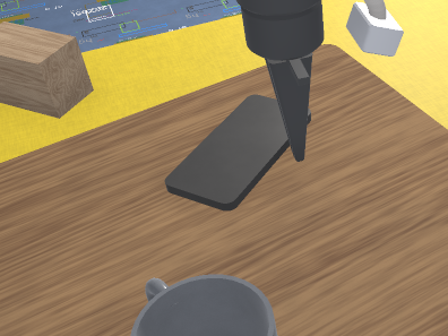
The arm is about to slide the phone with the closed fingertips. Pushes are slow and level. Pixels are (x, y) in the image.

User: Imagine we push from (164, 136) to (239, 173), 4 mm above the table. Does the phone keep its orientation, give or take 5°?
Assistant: No.
